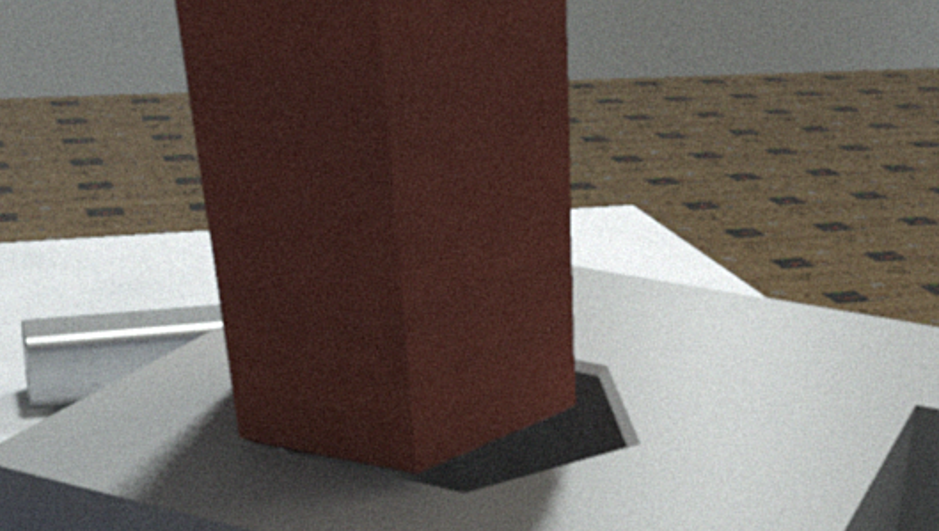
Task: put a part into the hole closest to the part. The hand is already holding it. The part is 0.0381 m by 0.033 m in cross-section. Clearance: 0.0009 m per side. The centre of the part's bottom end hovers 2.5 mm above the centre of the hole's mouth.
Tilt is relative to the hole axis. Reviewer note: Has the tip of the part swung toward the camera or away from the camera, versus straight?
The tip has swung 7° away from the camera.
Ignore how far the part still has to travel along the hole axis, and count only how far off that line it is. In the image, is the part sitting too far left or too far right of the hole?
Left
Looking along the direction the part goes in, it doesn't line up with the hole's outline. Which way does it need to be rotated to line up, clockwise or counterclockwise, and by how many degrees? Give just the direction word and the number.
clockwise 2
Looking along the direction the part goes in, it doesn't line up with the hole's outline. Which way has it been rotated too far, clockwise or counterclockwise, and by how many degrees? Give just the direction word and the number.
counterclockwise 2
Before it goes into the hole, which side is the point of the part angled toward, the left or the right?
It's angled toward the right.
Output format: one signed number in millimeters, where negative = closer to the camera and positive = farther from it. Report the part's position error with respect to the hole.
-1
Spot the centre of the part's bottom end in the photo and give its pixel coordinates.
(402, 384)
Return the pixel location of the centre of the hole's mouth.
(449, 403)
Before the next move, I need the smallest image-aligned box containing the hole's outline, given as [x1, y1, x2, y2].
[278, 339, 625, 482]
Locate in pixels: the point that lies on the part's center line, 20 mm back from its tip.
(387, 204)
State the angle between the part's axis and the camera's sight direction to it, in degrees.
61
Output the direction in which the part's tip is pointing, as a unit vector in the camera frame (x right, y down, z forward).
[0.04, 0.86, 0.50]
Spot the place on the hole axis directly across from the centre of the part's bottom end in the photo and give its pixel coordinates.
(449, 381)
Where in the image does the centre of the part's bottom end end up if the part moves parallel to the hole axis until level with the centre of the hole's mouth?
(402, 406)
